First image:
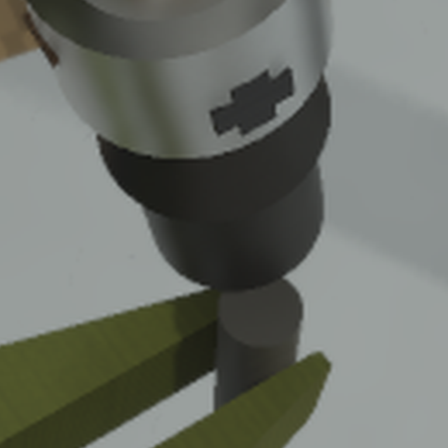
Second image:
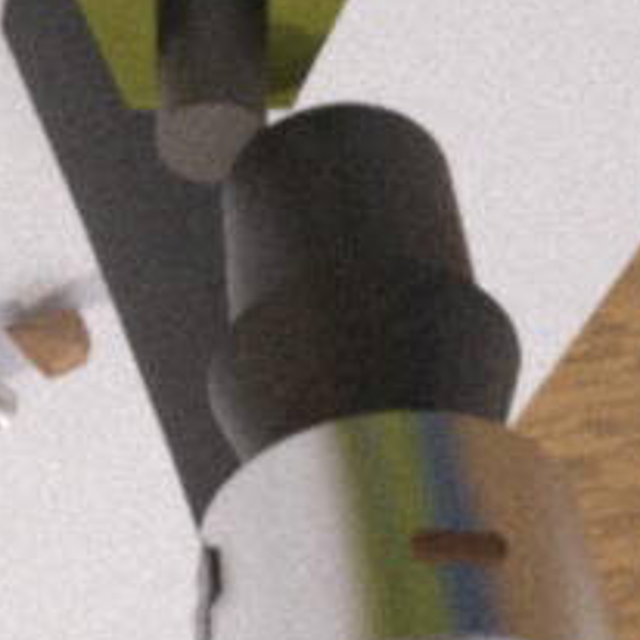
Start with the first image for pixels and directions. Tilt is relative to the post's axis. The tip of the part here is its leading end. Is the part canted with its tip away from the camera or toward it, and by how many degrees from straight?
Tip away from the camera, 5°

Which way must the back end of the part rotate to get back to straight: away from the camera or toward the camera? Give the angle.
Away from the camera, 5°

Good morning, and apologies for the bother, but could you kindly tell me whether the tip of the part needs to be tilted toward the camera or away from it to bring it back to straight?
Toward

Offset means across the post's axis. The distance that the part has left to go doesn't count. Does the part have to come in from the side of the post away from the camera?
Yes

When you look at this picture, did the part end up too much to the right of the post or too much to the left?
left

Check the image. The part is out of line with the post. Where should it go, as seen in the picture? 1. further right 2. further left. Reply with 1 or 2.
1

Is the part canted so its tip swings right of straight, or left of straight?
Right
